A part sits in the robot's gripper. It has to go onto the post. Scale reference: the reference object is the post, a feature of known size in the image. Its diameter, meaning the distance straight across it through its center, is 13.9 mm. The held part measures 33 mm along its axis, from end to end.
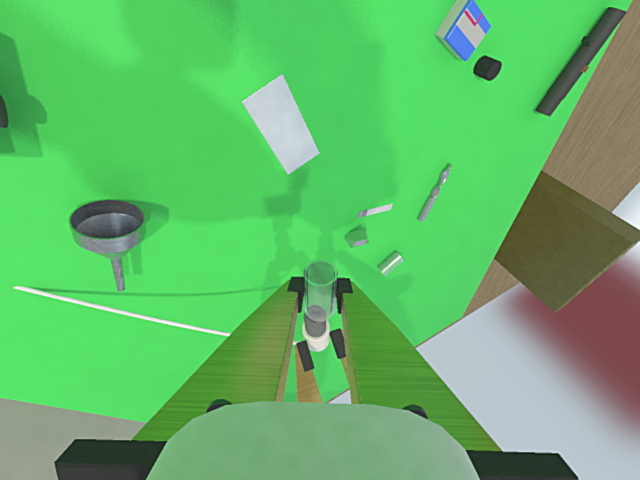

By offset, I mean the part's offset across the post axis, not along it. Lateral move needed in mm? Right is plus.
-2.9 mm
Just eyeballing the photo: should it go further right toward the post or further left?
It should go further left.
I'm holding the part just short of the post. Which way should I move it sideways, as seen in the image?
Left.
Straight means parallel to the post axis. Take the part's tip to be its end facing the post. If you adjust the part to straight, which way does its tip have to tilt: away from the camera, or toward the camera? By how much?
Away from the camera, 11 degrees
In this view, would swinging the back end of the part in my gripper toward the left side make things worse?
No
